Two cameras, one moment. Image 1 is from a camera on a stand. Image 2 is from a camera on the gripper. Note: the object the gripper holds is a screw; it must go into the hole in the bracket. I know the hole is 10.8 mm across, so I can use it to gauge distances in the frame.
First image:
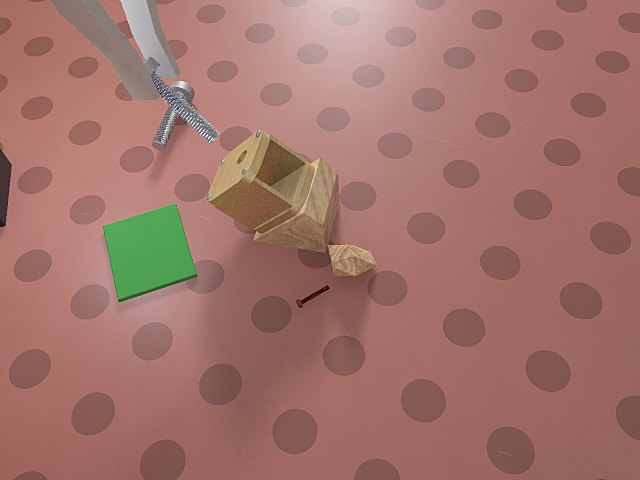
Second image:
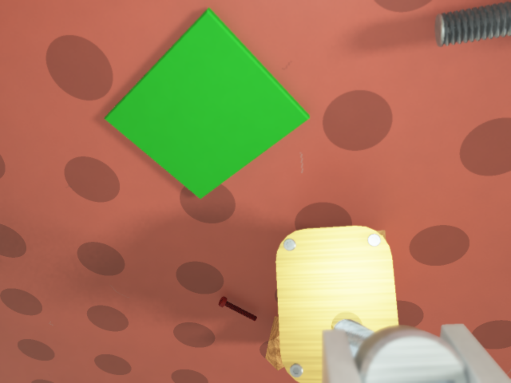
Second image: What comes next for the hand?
Swing the screw's tail end 12° left, pivoting on its tip. Move the screw 0.6 mm left. Then push it straight in.
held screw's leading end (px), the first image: [214, 138]
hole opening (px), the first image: [241, 157]
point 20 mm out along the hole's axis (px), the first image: [215, 139]
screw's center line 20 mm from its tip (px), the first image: [190, 115]
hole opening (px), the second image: [347, 327]
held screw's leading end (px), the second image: [348, 335]
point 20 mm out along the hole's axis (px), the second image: [345, 335]
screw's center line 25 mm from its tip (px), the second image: [368, 351]
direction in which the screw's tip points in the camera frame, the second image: [0.01, 0.17, 0.98]
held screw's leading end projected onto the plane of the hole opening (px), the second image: [349, 327]
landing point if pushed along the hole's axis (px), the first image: [242, 156]
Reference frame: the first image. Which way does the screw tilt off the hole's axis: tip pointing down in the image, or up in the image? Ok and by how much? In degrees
10° down
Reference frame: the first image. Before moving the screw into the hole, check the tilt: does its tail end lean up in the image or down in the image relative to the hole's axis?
up
